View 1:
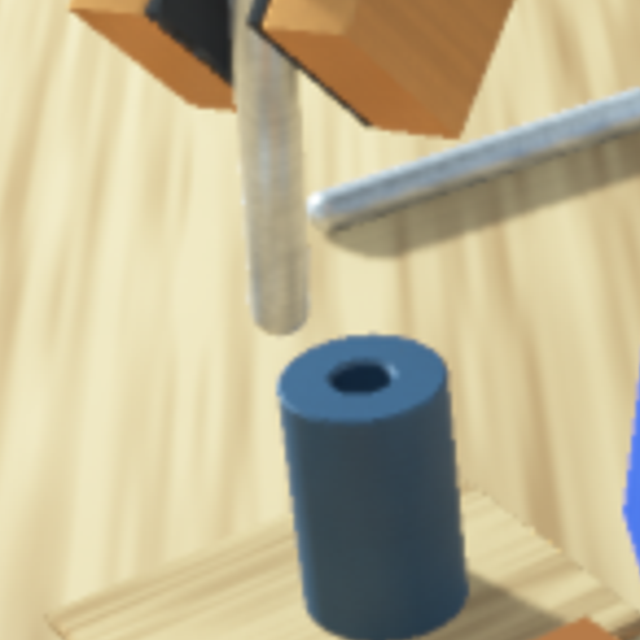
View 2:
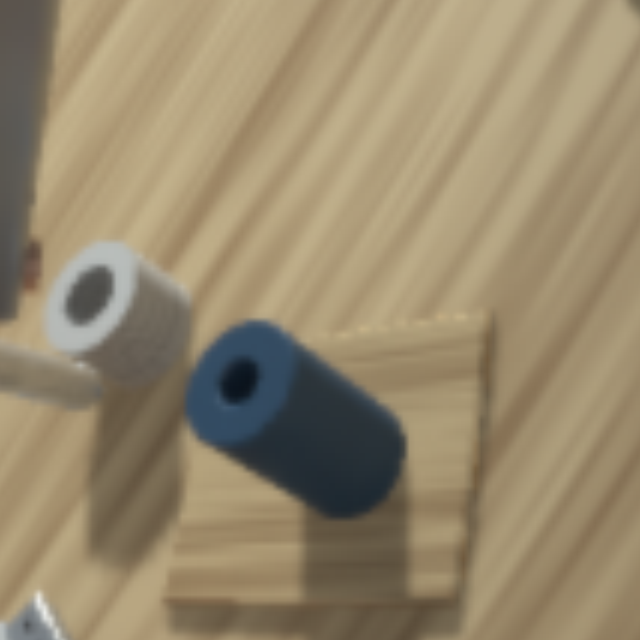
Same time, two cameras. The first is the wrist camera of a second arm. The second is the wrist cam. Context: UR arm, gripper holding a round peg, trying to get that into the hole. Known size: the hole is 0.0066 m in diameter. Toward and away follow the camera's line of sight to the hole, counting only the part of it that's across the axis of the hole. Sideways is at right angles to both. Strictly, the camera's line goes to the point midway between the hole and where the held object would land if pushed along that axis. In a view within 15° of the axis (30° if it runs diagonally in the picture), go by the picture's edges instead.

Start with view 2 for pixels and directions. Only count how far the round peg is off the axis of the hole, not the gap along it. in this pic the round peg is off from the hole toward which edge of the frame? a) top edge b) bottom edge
b
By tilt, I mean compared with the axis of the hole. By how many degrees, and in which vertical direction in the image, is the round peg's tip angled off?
11° up
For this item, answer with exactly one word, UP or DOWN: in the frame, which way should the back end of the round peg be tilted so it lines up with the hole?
UP
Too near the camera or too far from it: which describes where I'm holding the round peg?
Too far from it.
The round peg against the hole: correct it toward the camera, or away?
toward the camera
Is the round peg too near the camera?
No
